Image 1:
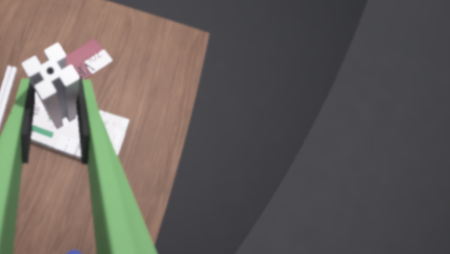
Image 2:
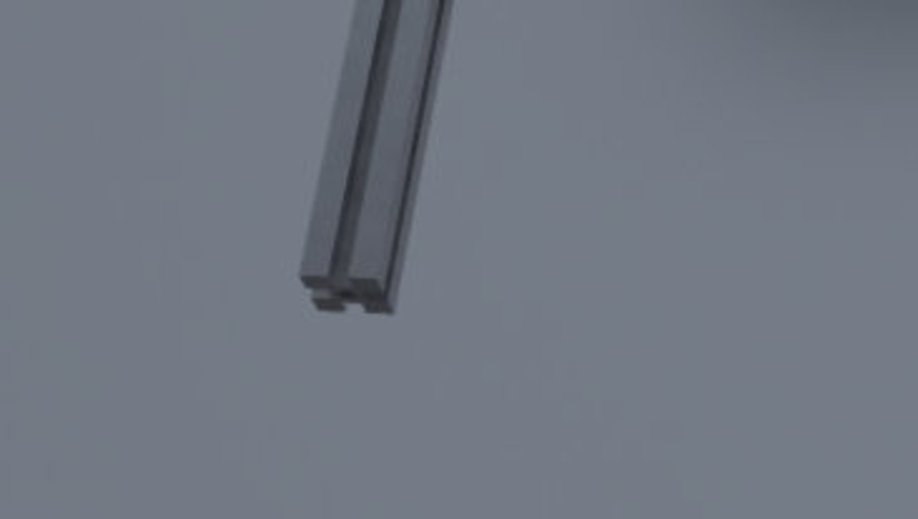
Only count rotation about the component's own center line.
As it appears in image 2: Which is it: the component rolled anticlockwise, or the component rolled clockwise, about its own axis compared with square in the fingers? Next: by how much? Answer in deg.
clockwise, 31°
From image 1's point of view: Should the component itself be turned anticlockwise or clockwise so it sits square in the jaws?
clockwise
